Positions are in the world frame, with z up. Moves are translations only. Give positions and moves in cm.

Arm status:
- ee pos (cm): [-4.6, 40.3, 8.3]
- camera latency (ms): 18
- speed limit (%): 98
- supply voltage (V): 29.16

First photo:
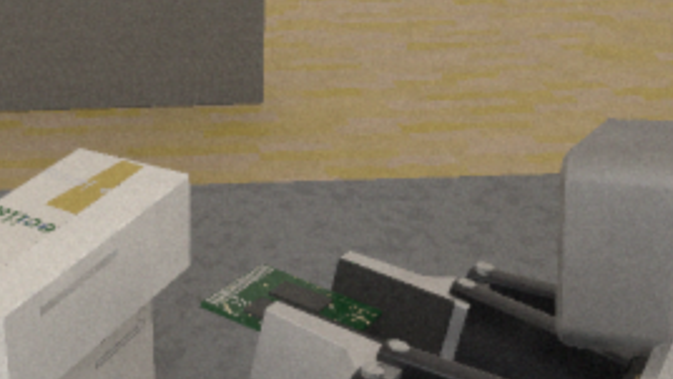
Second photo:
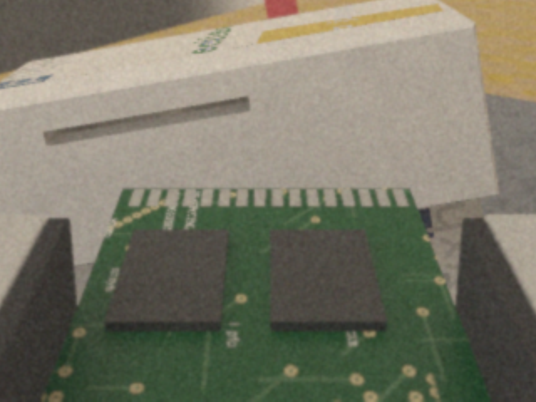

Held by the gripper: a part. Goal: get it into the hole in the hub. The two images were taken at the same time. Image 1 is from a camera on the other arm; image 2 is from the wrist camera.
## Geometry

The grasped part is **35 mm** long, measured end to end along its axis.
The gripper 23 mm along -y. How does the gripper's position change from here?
[0.0, -2.3, 0.0]
